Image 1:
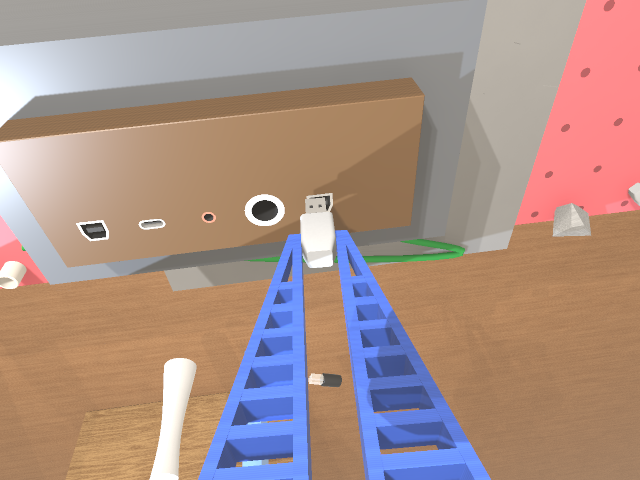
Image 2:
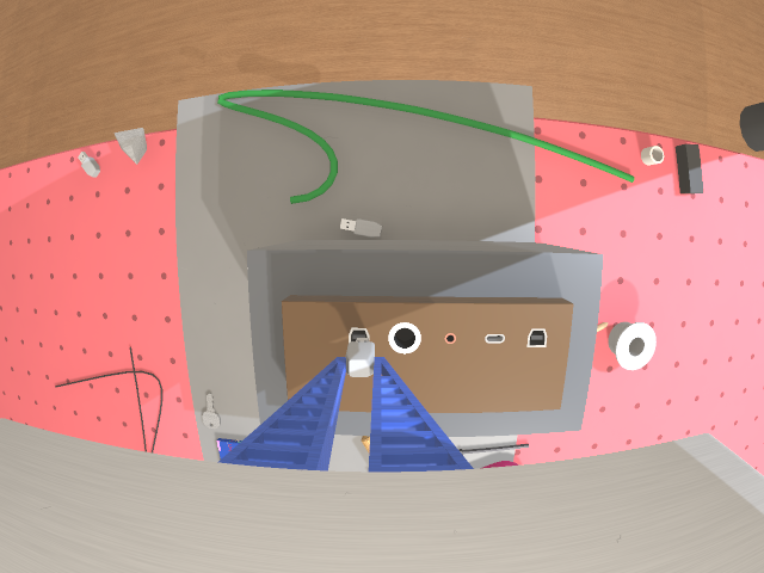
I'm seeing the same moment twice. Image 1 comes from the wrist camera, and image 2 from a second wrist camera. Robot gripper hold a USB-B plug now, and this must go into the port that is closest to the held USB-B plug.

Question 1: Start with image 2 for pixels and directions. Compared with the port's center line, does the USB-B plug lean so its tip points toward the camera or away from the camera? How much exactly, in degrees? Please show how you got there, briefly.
Tip at (362, 344)
30 mm back along its center line: (359, 366)
If it were straight, that would be at (355, 365)
The difference has a component of 0.1 px away from the camera
At about 2.14 px/mm, that's 0.1 / 2.14 = 0.0 mm
Its back end leans asin(0.0 / 30) = 0° that way
Final answer: 0°

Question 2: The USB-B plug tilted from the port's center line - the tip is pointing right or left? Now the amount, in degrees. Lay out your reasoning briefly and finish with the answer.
Tip at (362, 344)
30 mm back along its center line: (359, 366)
If it were straight, that would be at (355, 365)
The difference has a component of 4.3 px right
At about 2.32 px/mm, that's 4.3 / 2.32 = 1.9 mm
Its back end leans asin(1.9 / 30) = 4° that way, so its tip points left
Final answer: 4° left

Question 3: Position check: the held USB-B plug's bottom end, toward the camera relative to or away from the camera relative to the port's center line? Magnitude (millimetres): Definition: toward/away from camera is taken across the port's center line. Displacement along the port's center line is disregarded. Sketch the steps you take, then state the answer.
Image 2: tip at (362, 344), port at (359, 337)
Image 1: tip at (315, 205), port at (320, 204)
Let g be the gap along the axis, d the offset away from image 2's camera, and s the offset to the right in image 2
s ≈ 2.9 mm
In image 2 it looks 2.6 mm out along the axis: 0.3 g + 0.95 d - 0.02 s = 2.6
In image 1 it looks 0.1 mm out along the axis: 0.6 g - 0.72 d - 0.34 s = 0.1
Solving: g = 3.7 mm, d = 1.6 mm
Final answer: 1.6 mm away
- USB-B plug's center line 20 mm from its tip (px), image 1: (318, 236)
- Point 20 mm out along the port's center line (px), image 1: (326, 235)
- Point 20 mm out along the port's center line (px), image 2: (354, 349)
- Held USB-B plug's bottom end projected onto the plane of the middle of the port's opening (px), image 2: (363, 342)
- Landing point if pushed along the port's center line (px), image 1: (314, 199)
